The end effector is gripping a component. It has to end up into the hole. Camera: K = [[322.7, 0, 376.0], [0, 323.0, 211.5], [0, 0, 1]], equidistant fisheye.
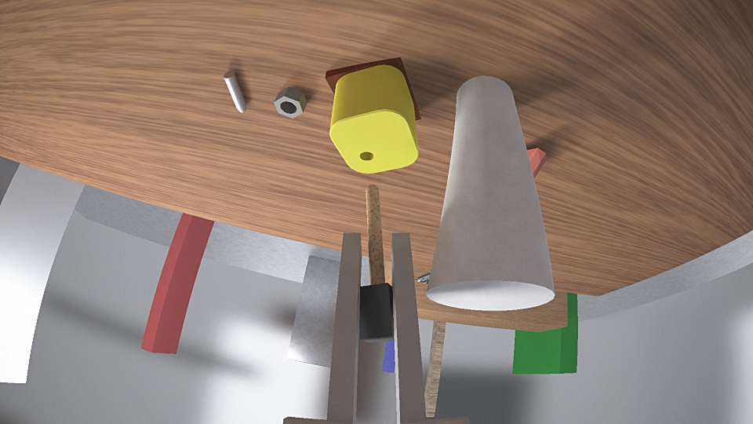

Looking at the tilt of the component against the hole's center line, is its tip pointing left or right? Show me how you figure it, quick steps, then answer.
Tip at [372, 185]
50 mm back along its center line: [378, 294]
If it were straight, that would be at [371, 293]
The difference has a component of 7.0 px right
At about 2.59 px/mm, that's 7.0 / 2.59 = 2.7 mm
Its back end leans asin(2.7 / 50) = 3° that way, so its tip points left
Answer: left

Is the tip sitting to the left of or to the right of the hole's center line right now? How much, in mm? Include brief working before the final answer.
Tip at [372, 185], hole at [366, 156]
Gap along the axis ≈ 19.1 mm
Pushed straight in, it lands at [372, 153]
Its miss has a component of 5.6 px right
Scale that way ≈ 2.04 px/mm
Offset = 5.6 / 2.04 = 2.7 mm
Answer: 2.7 mm right

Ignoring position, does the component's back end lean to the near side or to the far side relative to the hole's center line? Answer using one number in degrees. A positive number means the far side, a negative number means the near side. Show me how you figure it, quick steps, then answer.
If it were straight, the component would be seen about 56° from end-on
It's seen about 57° from end-on
Its back end leans 57 - 56 = 1° to the far side, so its tip points to the near side
Answer: +1

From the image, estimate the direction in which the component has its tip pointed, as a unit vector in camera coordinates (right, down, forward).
[-0.05, -0.88, 0.47]
